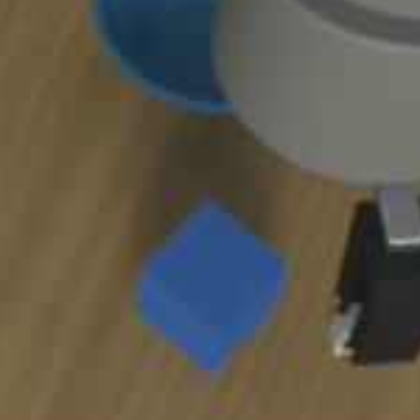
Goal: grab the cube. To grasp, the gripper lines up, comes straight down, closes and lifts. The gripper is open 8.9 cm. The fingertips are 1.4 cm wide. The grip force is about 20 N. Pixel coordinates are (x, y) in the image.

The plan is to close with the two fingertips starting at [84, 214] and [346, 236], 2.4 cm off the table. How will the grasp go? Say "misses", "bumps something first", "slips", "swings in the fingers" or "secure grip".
slips
